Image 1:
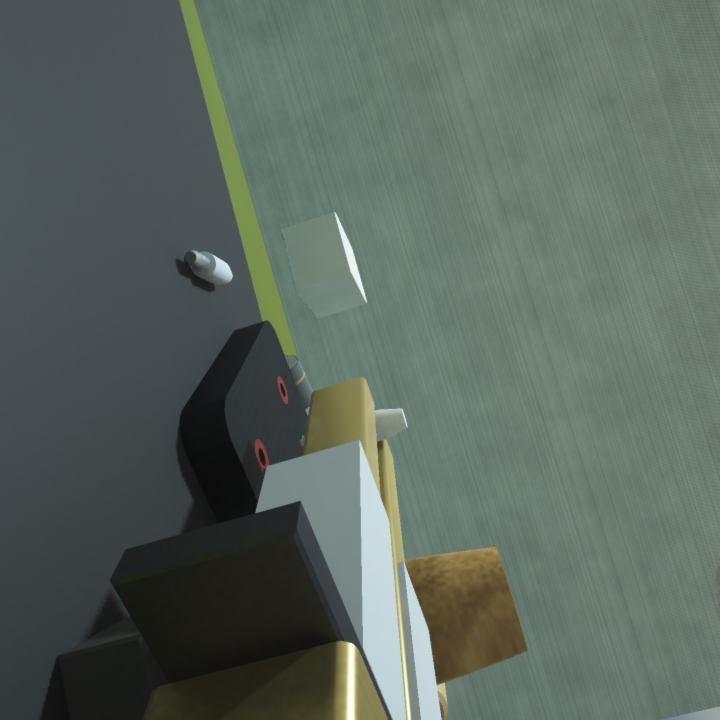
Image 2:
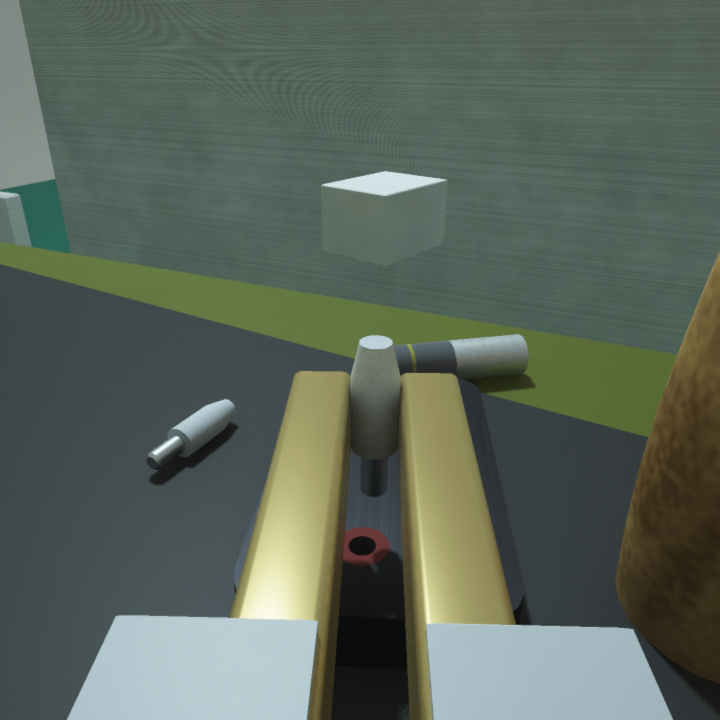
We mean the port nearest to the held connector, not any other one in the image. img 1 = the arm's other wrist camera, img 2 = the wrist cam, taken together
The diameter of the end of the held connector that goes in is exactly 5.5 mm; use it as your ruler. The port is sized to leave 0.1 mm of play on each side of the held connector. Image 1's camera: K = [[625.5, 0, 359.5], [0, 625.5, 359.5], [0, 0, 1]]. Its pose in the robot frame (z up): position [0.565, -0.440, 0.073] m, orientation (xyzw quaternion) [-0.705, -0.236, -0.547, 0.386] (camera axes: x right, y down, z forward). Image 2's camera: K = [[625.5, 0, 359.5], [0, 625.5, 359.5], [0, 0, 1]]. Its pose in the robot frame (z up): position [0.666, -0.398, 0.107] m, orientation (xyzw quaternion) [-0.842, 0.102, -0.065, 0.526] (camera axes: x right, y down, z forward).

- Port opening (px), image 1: (262, 457)
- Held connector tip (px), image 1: (301, 447)
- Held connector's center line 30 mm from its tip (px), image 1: (394, 420)
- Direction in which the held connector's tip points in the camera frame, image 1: [-0.95, 0.29, 0.10]
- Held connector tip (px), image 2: (373, 491)
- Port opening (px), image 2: (362, 545)
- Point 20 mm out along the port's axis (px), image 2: (362, 465)
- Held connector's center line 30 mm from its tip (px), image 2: (375, 358)
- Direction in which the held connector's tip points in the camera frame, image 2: [0.00, 0.90, 0.44]
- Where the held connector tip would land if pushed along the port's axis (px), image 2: (373, 535)
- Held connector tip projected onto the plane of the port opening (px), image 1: (266, 457)
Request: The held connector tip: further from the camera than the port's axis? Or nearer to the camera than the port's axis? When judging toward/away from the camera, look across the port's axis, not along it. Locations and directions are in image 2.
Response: Further
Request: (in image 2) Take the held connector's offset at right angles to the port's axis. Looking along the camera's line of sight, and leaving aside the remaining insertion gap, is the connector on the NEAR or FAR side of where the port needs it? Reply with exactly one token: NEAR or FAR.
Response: FAR
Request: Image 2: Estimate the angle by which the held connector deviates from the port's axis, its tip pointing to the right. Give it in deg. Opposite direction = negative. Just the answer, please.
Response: 0
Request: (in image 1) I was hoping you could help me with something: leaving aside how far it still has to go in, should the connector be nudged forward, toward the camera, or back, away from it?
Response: forward
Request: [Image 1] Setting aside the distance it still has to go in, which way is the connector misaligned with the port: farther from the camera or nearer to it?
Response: Farther
